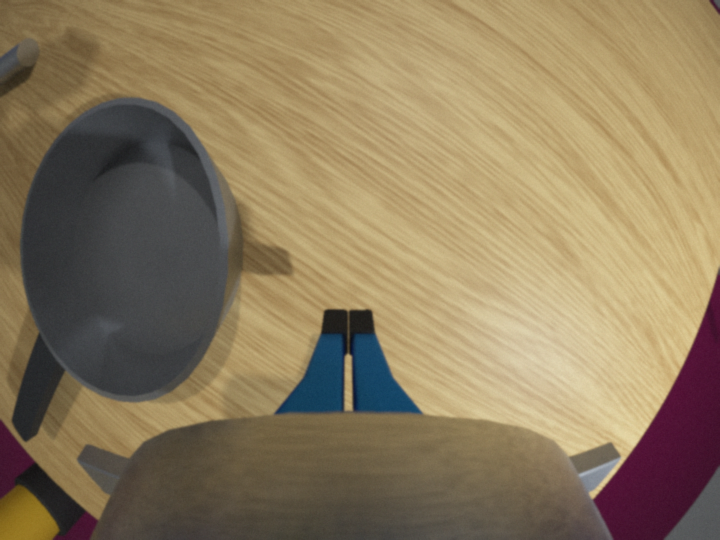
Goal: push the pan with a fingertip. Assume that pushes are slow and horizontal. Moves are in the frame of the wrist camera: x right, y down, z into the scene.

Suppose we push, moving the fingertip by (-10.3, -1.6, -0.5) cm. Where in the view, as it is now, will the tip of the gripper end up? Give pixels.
(117, 276)

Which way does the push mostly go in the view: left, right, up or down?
left

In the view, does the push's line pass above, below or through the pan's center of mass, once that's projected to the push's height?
Through it

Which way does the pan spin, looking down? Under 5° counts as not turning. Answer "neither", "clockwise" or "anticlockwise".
neither

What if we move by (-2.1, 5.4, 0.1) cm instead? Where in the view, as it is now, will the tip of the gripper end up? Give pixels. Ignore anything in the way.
(300, 443)

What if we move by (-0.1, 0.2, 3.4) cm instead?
(347, 313)
